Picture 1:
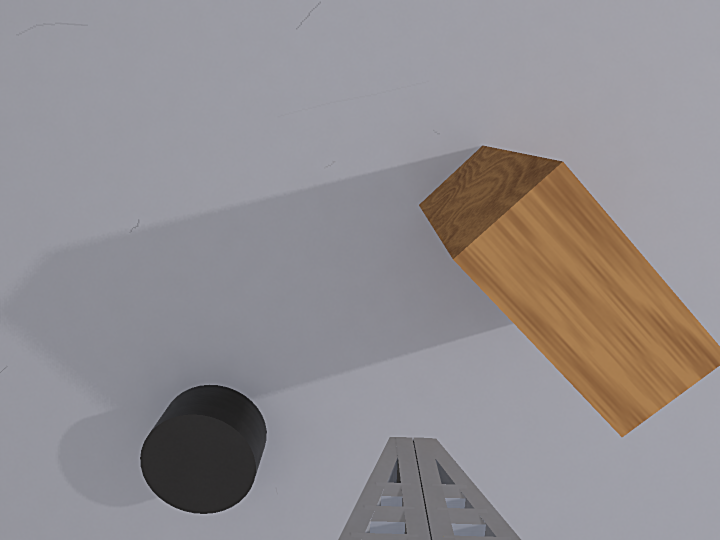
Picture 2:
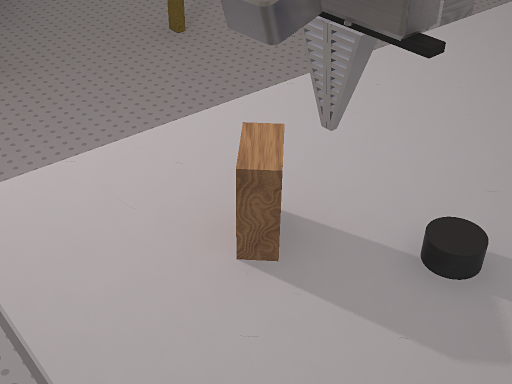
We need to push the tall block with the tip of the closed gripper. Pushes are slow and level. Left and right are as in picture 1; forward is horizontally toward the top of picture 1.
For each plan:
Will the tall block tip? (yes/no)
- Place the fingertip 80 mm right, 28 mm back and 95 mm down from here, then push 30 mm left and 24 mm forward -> no
